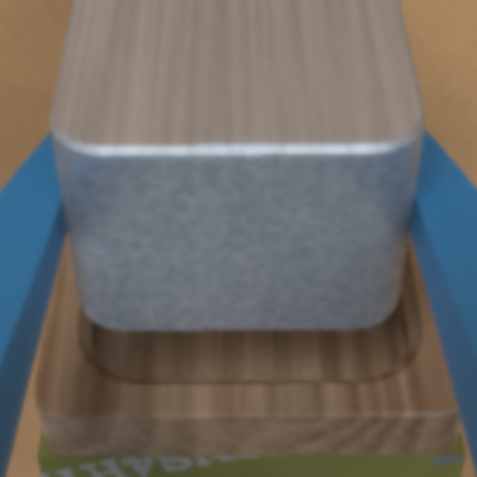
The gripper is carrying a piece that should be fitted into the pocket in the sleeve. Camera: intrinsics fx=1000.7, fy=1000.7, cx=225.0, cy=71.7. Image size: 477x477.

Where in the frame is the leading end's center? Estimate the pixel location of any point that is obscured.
(237, 210)
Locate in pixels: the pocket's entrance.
(248, 245)
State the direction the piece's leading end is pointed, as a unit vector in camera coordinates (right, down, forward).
[0.01, 0.78, 0.63]
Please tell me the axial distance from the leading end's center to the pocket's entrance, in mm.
11.3 mm
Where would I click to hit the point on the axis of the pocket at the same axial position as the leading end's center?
(248, 198)
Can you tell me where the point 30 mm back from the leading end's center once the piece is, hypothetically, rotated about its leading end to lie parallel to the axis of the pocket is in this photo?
(236, 62)
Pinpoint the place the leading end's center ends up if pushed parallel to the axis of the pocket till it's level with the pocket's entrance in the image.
(238, 257)
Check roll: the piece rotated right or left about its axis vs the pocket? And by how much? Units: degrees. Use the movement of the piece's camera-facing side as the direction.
0.0°
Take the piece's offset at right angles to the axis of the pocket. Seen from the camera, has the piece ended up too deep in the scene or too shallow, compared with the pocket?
Too shallow
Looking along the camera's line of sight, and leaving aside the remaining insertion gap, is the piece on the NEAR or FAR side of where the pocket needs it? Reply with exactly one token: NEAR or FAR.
NEAR
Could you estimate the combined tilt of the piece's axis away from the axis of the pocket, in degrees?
0.1°
